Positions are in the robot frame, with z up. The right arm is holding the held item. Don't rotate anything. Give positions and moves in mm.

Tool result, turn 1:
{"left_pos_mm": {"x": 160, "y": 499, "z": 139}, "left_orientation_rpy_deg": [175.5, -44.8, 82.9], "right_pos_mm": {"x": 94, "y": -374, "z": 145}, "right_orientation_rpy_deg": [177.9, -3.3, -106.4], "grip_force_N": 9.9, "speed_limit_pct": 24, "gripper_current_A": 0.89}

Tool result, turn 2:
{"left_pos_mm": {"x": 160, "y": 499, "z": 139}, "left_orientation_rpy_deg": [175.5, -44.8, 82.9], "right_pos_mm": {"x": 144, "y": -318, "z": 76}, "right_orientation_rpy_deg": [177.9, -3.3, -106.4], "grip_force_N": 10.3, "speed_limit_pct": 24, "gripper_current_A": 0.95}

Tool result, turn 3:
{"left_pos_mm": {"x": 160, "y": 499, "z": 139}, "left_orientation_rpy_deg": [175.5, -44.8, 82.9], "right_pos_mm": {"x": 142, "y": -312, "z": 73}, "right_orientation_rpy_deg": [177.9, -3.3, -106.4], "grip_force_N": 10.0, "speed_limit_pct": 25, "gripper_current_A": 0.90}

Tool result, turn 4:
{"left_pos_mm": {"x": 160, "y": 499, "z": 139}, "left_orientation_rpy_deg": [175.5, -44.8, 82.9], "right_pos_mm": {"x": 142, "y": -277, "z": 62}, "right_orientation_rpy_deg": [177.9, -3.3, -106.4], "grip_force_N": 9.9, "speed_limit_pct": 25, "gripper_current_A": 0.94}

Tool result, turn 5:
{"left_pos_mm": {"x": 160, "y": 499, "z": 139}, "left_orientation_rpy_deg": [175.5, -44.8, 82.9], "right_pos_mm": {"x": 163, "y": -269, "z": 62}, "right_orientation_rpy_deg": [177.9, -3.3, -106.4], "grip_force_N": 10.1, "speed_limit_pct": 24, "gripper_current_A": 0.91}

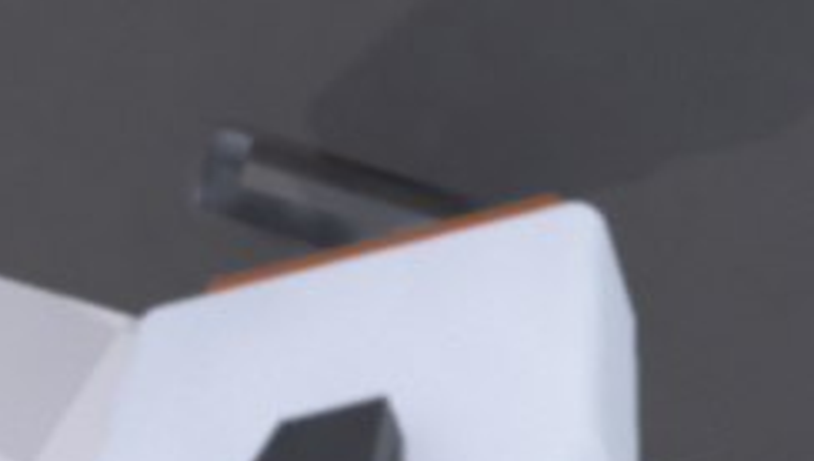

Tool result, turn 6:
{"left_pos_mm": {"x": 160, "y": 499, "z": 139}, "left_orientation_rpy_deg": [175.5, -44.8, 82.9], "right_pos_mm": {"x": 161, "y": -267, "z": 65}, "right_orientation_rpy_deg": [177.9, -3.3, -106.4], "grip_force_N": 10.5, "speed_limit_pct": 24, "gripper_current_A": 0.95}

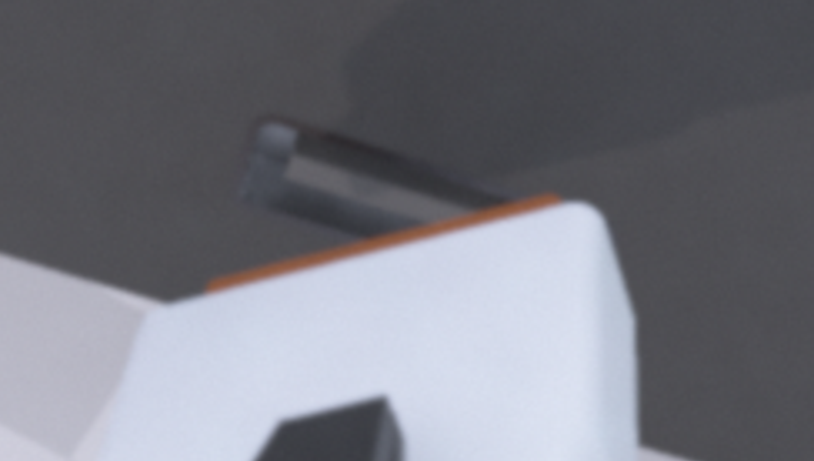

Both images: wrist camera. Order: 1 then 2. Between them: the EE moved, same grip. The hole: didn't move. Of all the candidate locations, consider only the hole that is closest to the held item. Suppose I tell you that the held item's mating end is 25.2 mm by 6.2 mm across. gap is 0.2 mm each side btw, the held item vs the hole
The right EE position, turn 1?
{"x": 94, "y": -374, "z": 145}

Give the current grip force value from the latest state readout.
10.5 N
